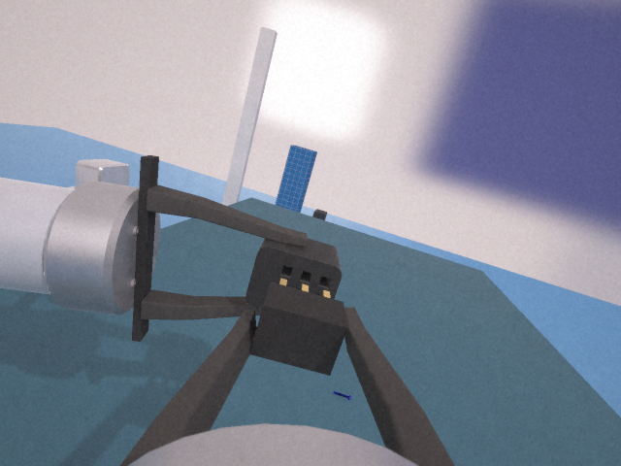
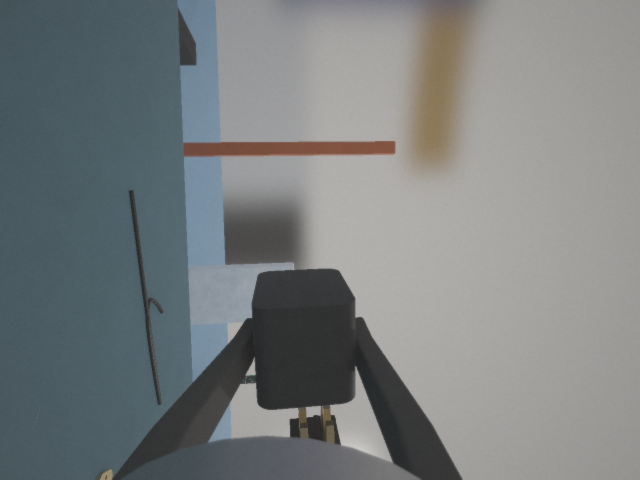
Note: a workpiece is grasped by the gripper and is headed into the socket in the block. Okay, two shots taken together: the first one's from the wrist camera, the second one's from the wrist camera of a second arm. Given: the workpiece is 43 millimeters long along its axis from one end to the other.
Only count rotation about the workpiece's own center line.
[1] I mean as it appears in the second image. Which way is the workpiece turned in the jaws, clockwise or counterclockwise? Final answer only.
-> Counterclockwise
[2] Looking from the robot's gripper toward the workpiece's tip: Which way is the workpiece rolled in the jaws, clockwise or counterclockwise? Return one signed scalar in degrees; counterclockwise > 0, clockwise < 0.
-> -18.5
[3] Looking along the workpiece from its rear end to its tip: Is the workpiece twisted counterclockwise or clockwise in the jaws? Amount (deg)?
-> Clockwise, 18.5 degrees
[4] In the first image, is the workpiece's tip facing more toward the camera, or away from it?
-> Away
